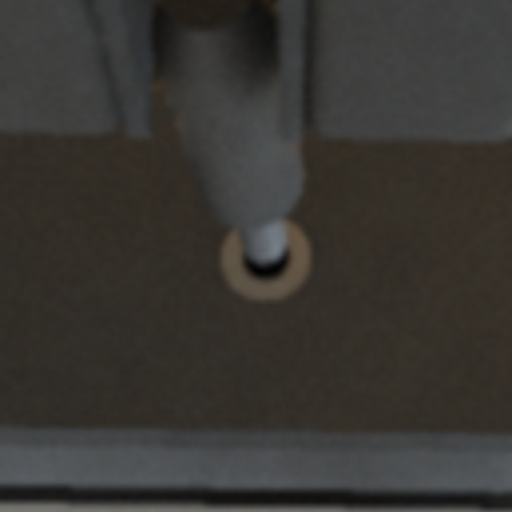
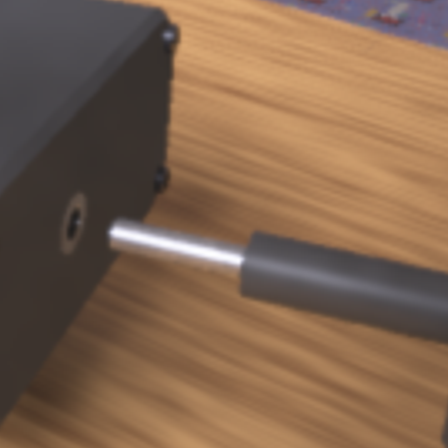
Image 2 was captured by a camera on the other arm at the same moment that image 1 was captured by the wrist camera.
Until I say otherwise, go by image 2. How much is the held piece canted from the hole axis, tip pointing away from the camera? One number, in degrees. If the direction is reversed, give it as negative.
-1

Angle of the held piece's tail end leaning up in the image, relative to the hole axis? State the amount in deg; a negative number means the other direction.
1

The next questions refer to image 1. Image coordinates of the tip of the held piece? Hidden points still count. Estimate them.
(263, 241)

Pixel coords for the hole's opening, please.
(266, 258)

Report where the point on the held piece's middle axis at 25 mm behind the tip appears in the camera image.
(242, 149)

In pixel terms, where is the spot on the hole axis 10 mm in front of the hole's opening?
(261, 226)

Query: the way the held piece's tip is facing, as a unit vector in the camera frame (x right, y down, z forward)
[0.04, 0.25, 0.97]

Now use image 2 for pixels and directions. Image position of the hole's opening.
(73, 223)

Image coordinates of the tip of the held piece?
(111, 232)

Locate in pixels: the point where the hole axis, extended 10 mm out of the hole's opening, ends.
(146, 240)

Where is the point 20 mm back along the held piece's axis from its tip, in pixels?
(264, 267)

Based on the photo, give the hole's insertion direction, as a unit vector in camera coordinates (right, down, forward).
[-0.93, -0.19, 0.30]

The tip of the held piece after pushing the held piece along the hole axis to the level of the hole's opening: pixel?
(73, 223)

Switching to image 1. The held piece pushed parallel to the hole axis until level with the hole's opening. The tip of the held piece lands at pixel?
(266, 258)
